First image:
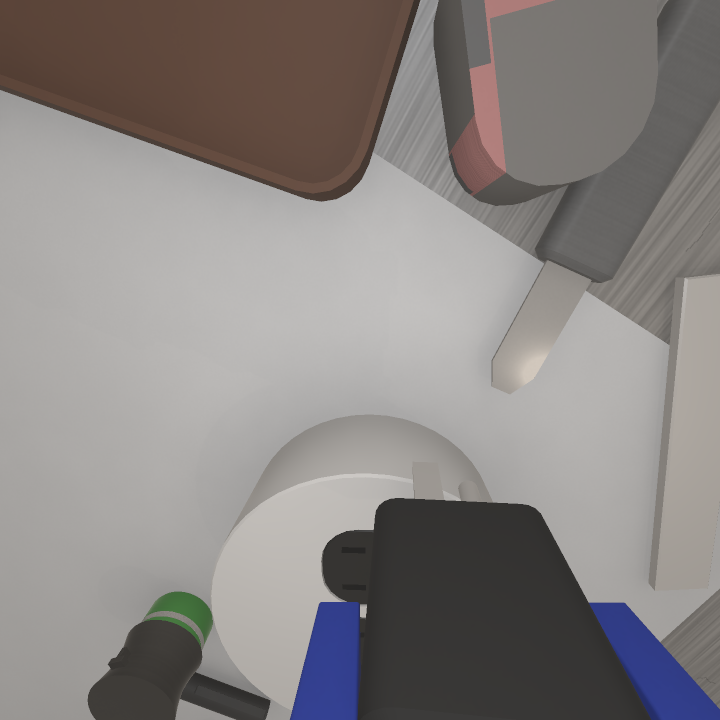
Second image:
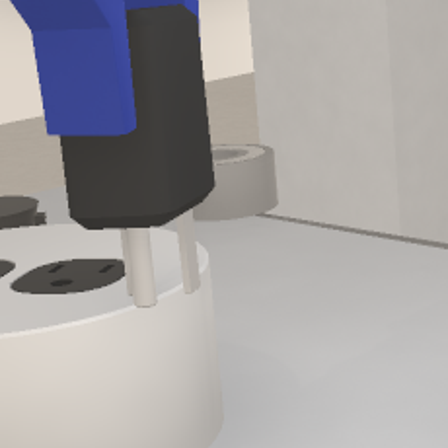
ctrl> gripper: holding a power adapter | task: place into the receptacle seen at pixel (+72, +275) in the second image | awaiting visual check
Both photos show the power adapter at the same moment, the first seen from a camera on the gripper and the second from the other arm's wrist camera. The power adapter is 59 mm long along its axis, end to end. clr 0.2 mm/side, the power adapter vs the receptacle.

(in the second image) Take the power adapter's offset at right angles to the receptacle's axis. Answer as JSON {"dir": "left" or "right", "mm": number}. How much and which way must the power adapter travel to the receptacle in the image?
{"dir": "left", "mm": 17.5}
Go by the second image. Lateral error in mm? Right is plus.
17.5 mm
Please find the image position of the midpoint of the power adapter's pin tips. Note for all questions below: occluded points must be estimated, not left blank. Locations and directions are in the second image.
(156, 298)
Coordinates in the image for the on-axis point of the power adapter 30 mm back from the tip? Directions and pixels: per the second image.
(139, 155)
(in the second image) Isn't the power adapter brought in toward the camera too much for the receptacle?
Yes
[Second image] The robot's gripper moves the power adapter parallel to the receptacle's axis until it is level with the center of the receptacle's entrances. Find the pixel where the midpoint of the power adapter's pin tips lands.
(156, 301)
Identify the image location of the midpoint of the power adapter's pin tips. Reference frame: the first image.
(444, 486)
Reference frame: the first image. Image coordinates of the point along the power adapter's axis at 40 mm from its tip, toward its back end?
(473, 641)
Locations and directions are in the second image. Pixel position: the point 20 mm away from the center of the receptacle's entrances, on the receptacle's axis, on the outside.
(62, 189)
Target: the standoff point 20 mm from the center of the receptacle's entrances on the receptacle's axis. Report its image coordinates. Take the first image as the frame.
(369, 638)
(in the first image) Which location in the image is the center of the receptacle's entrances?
(371, 569)
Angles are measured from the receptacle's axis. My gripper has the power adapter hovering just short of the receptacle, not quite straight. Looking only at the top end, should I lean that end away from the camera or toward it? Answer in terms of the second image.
Toward the camera.
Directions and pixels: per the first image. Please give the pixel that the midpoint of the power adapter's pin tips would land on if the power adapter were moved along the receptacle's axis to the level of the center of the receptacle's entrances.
(443, 484)
